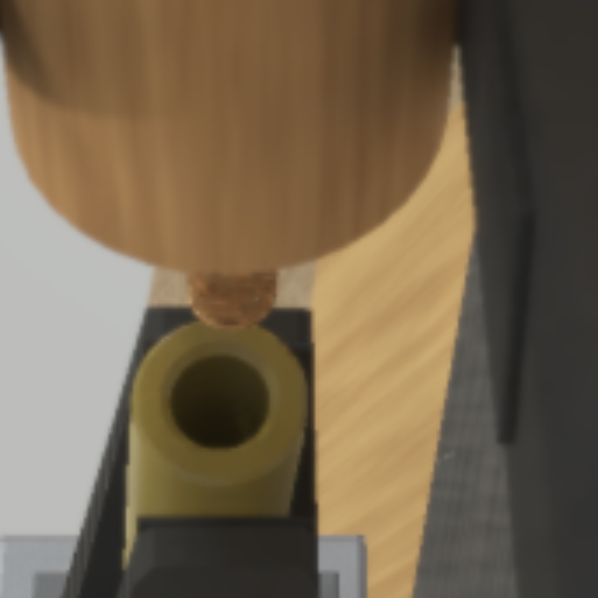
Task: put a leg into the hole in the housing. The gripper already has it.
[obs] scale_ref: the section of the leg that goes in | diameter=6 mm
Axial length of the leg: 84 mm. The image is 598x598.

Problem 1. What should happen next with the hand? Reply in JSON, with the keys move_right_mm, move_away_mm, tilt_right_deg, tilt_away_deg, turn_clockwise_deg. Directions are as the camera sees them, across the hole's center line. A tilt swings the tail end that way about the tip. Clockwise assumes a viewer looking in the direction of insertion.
{"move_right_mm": 0.0, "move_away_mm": -4.0, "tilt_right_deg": 4, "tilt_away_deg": -6, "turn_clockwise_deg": 0}
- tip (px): (233, 292)
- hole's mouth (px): (220, 397)
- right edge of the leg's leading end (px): (277, 295)
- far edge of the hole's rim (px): (226, 350)
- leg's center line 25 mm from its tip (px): (231, 38)
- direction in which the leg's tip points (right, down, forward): [-0.06, 0.74, 0.67]
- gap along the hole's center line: 6.9 mm
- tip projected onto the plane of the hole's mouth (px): (227, 341)
